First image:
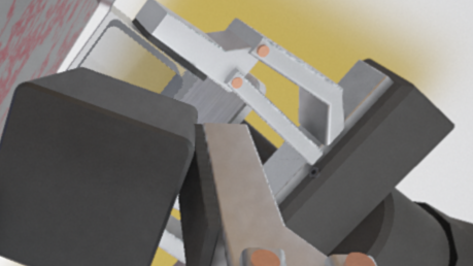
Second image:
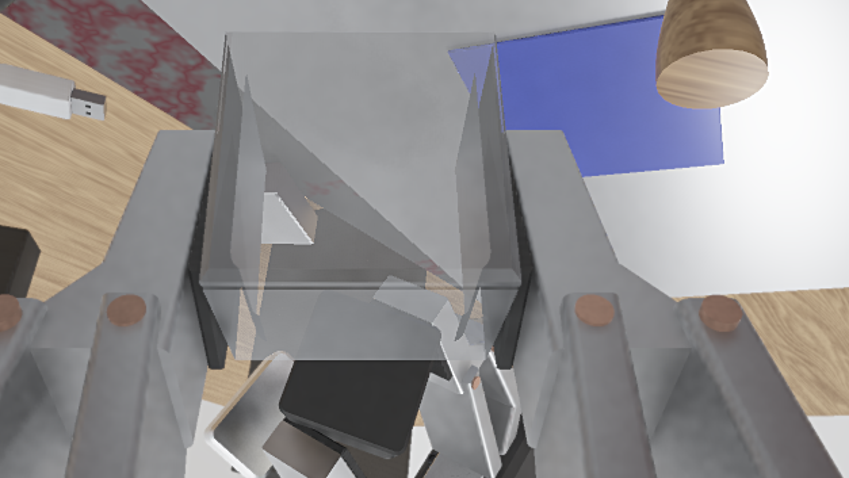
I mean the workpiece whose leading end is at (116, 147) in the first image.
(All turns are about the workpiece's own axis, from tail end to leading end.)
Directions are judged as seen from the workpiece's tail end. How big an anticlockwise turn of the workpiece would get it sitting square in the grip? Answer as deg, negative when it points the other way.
16

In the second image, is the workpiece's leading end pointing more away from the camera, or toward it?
Toward
